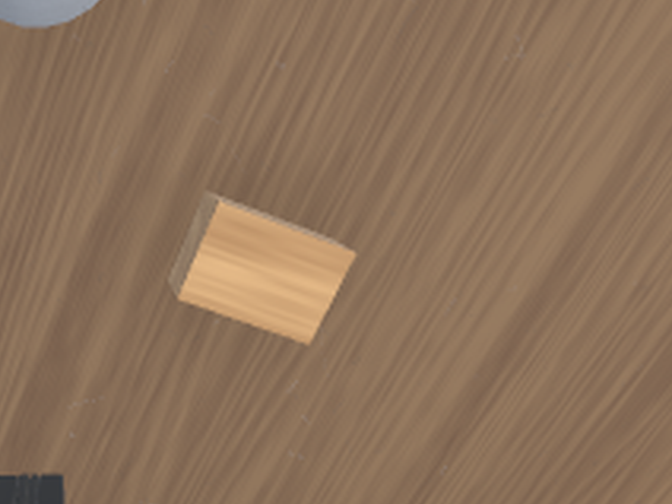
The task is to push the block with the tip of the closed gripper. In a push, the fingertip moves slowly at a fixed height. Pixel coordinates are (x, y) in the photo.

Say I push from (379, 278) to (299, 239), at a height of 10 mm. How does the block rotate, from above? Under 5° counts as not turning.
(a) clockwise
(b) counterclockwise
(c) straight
b

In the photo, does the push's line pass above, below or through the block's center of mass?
Above it

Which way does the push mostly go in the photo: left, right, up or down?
left
